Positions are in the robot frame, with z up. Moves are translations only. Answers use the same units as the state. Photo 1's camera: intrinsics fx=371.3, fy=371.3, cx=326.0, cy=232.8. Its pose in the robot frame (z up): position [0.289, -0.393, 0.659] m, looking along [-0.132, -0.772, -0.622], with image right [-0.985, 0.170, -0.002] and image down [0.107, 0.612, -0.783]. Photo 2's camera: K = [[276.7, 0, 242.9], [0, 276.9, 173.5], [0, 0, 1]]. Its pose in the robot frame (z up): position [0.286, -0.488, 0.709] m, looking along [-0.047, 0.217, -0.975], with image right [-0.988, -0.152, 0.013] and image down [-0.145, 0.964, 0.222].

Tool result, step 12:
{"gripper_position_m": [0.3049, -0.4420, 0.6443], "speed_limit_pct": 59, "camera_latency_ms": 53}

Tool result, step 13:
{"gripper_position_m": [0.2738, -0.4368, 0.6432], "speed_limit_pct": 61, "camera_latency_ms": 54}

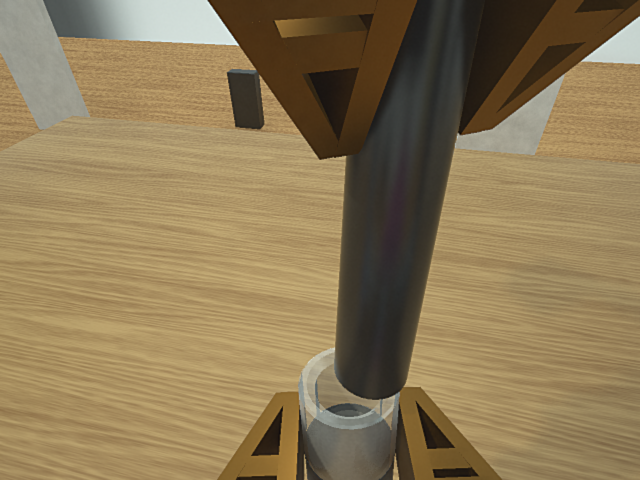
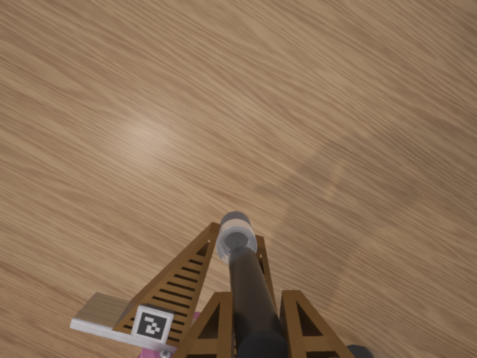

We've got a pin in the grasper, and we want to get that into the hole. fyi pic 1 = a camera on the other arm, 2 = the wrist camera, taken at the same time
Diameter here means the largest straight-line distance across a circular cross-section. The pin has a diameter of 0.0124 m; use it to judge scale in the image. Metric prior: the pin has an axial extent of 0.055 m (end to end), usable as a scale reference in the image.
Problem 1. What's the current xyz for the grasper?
[0.2738, -0.4368, 0.6432]
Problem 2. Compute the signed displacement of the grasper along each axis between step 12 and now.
[-0.0311, 0.0052, -0.0011]
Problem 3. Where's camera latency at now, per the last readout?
54 ms
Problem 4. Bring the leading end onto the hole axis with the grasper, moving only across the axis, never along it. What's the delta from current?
[0.0030, -0.0036, -0.0007]
